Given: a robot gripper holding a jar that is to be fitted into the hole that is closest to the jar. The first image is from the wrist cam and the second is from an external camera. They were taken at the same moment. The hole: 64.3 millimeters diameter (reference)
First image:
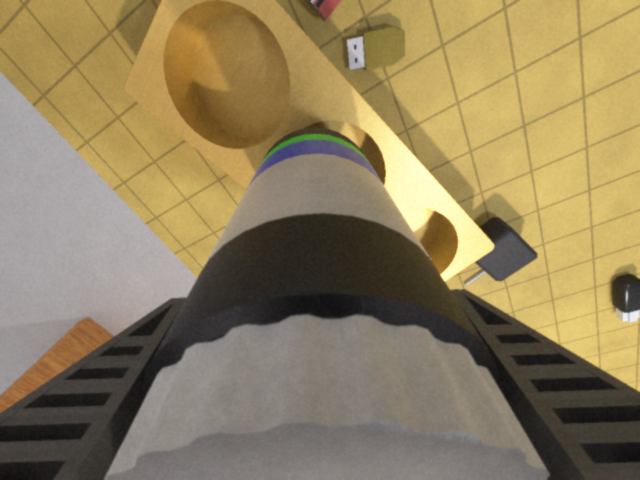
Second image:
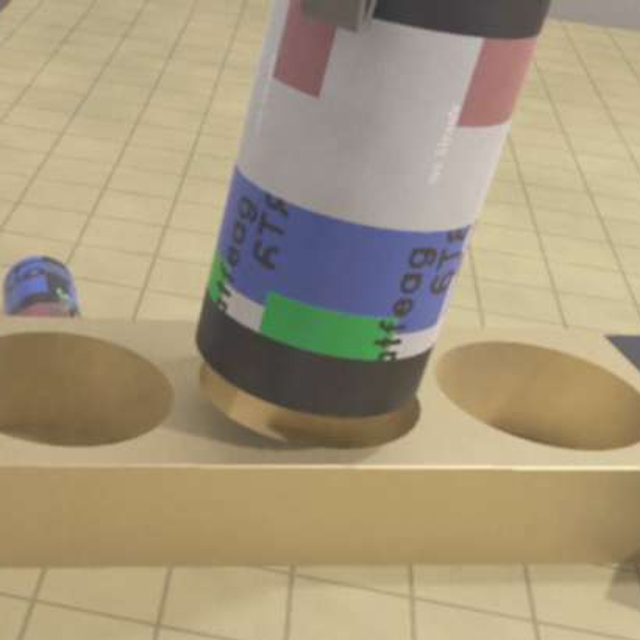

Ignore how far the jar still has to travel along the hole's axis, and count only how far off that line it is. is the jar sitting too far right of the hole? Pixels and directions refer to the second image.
no
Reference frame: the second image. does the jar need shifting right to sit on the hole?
yes
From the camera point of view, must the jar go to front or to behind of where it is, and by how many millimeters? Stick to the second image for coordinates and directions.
To behind, 8 mm
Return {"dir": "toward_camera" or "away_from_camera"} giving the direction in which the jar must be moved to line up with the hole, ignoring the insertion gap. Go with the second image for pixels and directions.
{"dir": "away_from_camera"}
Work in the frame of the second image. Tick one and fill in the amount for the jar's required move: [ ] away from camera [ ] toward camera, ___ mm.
Away from camera, 8 mm
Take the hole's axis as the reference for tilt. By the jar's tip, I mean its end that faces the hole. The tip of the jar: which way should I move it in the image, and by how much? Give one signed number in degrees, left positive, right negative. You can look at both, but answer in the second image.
-3°
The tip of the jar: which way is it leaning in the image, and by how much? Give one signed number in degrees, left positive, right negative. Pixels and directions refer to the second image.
3°
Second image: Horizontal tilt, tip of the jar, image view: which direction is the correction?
Right
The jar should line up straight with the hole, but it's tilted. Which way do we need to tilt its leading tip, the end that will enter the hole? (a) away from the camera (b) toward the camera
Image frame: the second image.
a
